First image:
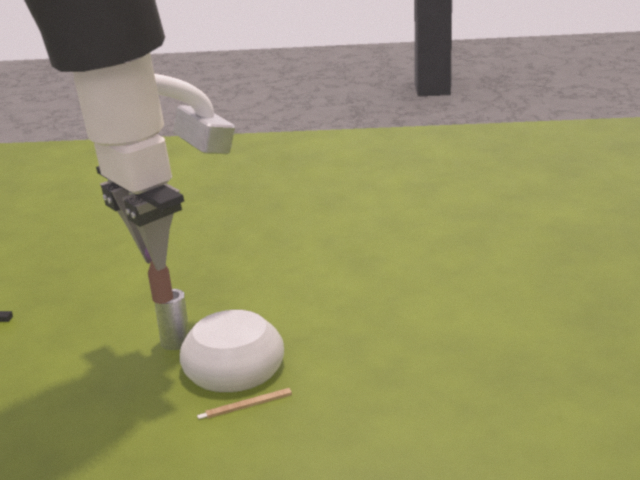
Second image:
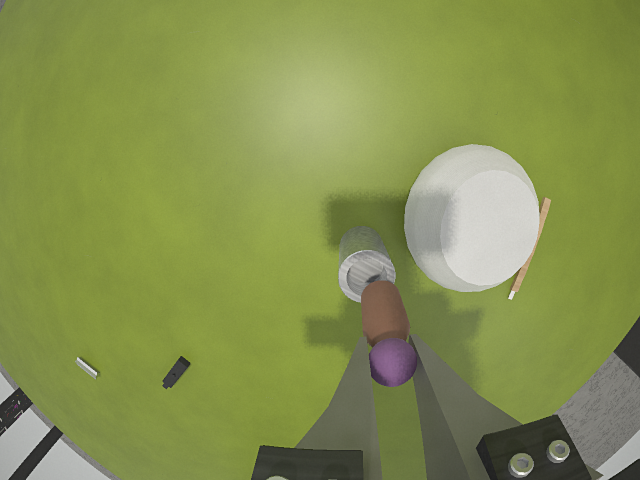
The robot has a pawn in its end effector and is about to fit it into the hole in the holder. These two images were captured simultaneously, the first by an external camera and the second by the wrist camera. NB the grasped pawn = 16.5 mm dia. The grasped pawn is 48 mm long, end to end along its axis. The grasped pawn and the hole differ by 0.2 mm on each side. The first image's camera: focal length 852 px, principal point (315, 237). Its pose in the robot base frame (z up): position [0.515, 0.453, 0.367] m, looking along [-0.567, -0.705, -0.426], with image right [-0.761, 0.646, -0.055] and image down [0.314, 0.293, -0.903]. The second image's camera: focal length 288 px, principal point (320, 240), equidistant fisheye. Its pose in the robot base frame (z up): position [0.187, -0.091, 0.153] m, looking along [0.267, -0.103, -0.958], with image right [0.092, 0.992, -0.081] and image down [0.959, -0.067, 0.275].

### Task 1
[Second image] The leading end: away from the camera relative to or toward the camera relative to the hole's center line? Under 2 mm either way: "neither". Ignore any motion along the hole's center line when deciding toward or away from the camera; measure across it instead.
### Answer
Away

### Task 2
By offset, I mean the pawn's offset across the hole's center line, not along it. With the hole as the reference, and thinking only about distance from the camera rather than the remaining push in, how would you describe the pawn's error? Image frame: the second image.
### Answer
Further from the camera than the target

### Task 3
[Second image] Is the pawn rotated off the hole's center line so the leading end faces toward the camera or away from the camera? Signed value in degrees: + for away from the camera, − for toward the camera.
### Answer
-1

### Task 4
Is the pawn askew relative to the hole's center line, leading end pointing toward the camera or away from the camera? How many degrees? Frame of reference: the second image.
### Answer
Toward, 1°

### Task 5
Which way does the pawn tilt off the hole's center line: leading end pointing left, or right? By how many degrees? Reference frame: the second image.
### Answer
Right, 1°
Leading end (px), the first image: (163, 298)
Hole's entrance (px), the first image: (169, 295)
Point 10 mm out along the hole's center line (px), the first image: (167, 284)
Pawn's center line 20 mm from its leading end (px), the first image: (159, 276)
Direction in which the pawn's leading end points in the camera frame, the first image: [0.08, 0.90, 0.42]
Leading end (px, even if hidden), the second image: (380, 297)
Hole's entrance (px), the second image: (366, 278)
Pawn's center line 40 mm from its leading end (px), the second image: (391, 360)
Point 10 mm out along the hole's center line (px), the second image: (368, 288)
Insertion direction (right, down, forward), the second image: [0.08, -0.27, 0.96]
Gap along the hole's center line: 3 mm
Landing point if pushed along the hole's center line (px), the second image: (379, 294)
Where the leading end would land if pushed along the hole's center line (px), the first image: (163, 301)

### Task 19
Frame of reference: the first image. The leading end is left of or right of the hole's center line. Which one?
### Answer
Left

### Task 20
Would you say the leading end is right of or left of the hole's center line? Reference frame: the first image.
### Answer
Left

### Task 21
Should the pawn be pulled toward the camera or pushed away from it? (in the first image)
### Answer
pushed
